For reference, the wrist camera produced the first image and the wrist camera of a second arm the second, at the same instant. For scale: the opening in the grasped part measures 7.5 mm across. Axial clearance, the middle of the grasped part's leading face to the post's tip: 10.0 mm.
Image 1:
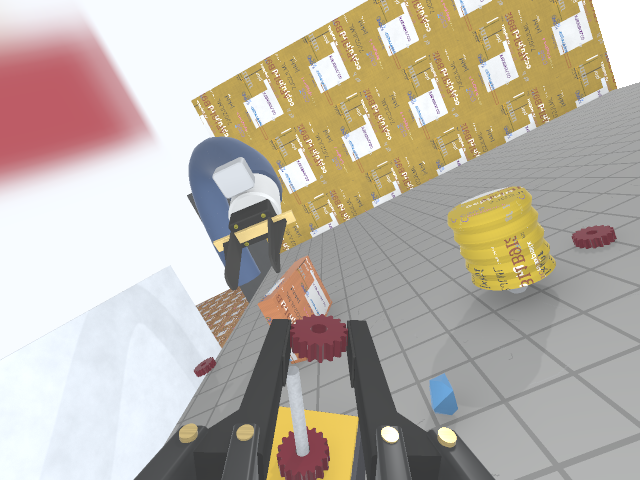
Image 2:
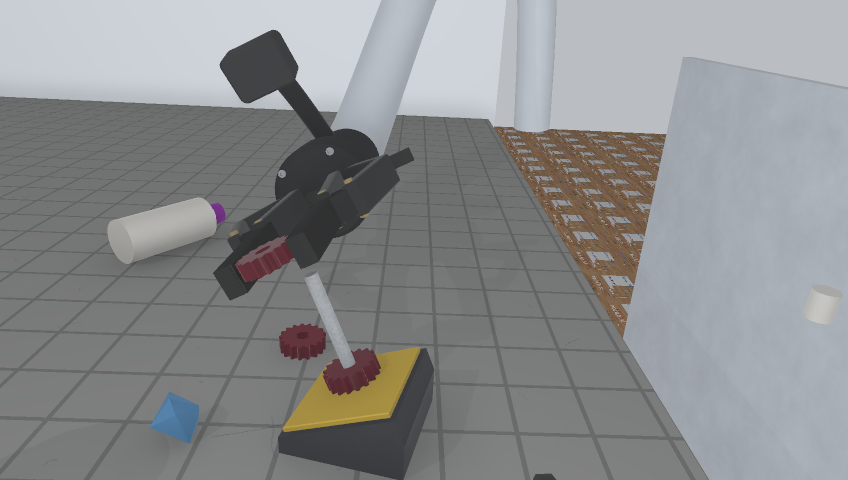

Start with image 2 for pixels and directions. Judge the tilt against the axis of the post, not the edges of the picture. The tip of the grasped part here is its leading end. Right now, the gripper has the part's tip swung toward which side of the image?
Right
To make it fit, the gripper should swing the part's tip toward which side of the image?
Left
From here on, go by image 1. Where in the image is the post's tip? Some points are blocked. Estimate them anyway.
[292, 370]
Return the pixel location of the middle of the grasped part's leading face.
[318, 344]
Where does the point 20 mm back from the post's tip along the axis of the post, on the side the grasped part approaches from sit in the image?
[286, 332]
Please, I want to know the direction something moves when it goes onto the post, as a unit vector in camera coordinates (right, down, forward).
[0.09, 0.95, 0.29]
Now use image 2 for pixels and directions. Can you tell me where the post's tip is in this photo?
[310, 274]
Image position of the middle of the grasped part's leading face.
[271, 265]
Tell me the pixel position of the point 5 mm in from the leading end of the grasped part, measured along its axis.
[266, 255]
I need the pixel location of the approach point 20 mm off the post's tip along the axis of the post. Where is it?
[292, 232]
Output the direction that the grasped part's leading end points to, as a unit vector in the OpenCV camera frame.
[0.42, 0.86, 0.28]
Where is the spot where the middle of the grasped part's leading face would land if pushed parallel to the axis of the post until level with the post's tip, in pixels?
[281, 286]
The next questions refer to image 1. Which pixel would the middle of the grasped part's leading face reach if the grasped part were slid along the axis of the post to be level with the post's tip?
[320, 362]
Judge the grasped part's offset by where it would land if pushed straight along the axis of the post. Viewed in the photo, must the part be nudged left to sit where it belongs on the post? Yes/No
Yes
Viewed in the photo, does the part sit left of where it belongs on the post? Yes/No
No
